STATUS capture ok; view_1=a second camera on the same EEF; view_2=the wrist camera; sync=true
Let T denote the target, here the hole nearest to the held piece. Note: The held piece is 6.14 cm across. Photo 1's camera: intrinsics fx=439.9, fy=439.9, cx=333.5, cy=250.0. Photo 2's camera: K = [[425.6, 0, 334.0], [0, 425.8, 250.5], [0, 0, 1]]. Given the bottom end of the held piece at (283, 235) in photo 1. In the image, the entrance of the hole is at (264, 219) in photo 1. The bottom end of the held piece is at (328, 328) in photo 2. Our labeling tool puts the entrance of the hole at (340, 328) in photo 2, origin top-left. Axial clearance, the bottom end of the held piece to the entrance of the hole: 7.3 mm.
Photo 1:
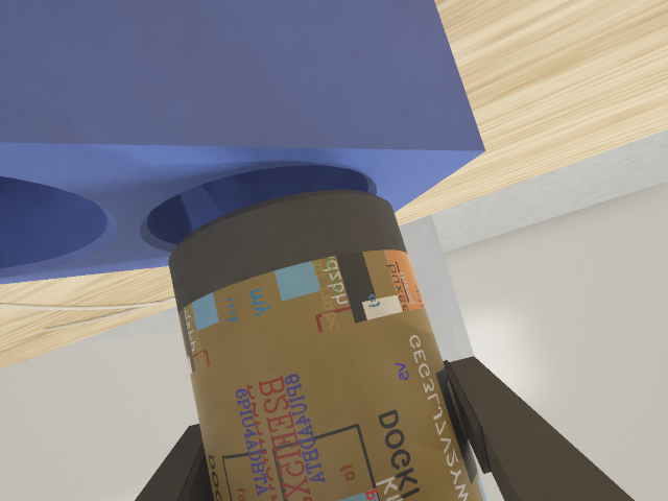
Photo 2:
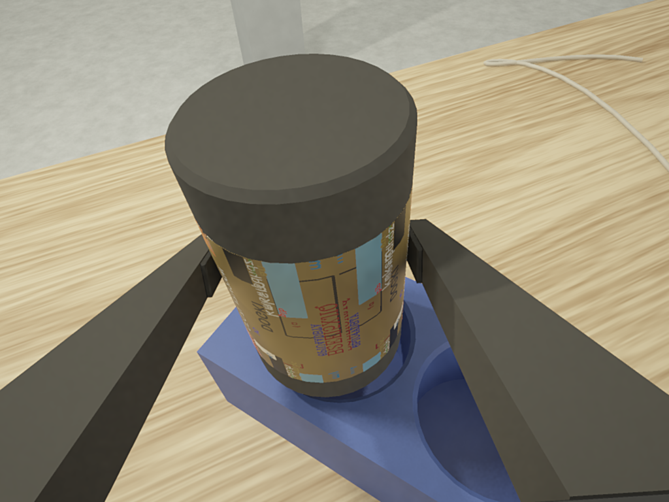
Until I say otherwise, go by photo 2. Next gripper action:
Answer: Swing the held piece's rear end 2.2° right, pivoting on its leading end. Move the held piece 5.1 mm right and 3.6 mm to the far side. Then slide it straight in.
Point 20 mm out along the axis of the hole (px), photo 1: (278, 286)
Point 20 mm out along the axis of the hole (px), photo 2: (338, 303)
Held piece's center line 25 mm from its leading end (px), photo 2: (322, 295)
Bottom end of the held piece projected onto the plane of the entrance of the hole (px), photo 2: (329, 336)
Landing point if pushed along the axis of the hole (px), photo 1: (278, 211)
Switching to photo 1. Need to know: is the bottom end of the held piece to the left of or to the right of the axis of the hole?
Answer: Right
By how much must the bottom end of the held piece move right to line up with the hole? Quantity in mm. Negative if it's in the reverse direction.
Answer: -4.3
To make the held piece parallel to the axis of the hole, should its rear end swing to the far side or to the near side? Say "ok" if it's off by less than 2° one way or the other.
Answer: ok
